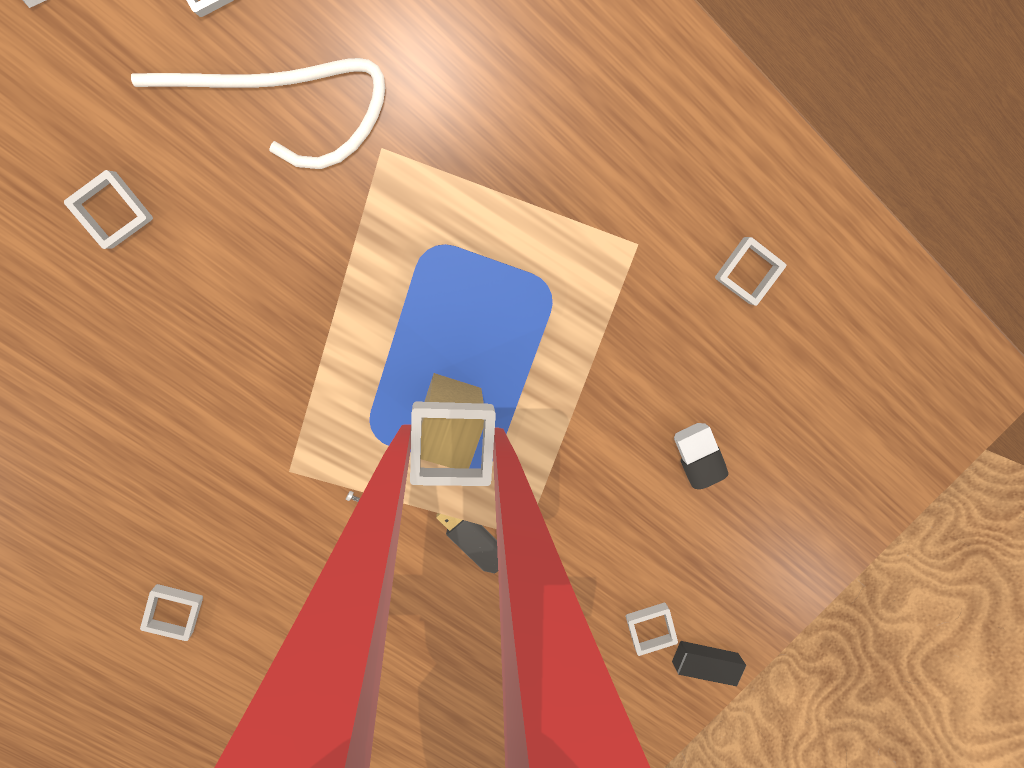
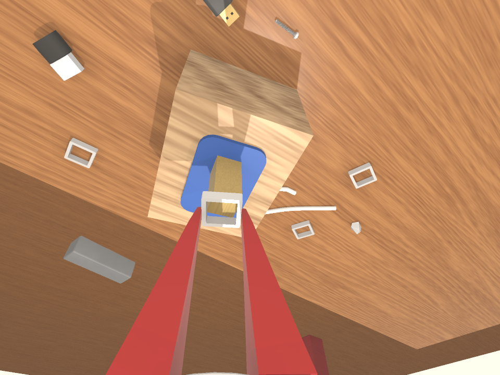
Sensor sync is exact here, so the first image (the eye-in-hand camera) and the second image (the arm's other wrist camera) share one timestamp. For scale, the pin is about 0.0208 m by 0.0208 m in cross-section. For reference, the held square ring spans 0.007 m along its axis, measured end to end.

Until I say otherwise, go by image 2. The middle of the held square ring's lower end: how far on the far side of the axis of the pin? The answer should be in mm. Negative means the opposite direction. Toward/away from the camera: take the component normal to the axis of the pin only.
-0.3
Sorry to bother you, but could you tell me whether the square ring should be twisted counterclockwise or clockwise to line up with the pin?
Clockwise
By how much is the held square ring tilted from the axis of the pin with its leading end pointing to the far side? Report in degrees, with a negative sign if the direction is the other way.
2.2
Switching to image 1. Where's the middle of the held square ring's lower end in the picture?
(452, 440)
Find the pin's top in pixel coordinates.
(448, 438)
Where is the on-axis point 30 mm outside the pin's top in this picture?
(447, 471)
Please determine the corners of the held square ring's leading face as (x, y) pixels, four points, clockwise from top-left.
(412, 401), (494, 403), (489, 476), (410, 475)
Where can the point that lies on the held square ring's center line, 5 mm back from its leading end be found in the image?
(452, 445)
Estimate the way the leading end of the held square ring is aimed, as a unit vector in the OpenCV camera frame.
[-0.11, -0.29, 0.95]
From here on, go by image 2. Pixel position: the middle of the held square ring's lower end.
(222, 206)
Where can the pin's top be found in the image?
(223, 205)
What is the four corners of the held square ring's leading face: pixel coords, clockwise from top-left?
(202, 190), (242, 193), (239, 220), (202, 218)
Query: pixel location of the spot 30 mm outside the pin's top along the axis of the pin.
(222, 239)
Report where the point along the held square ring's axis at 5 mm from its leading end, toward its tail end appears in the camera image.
(221, 211)
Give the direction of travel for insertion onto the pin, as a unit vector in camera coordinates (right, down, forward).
[-0.03, -0.67, 0.74]
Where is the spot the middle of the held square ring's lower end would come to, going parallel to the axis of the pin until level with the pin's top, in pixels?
(222, 205)
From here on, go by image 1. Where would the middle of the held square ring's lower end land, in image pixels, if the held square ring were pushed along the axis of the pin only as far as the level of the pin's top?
(452, 439)
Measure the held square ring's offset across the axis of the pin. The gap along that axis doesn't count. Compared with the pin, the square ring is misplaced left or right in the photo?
Right
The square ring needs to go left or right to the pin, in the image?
Left
